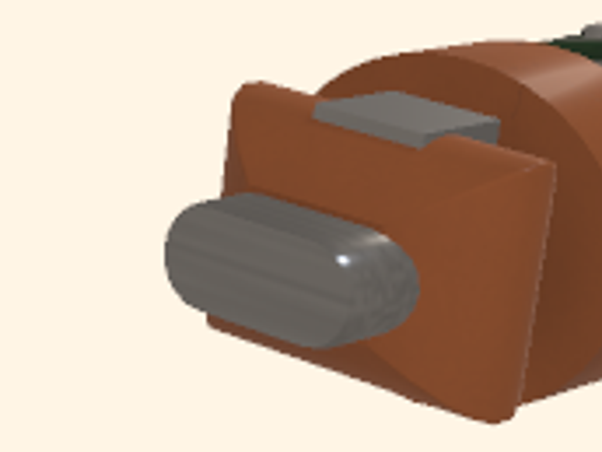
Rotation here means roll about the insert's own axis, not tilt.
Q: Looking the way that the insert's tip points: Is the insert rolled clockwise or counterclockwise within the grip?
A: counterclockwise
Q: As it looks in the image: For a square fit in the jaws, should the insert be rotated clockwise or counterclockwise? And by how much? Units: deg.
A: counterclockwise, 12.2°
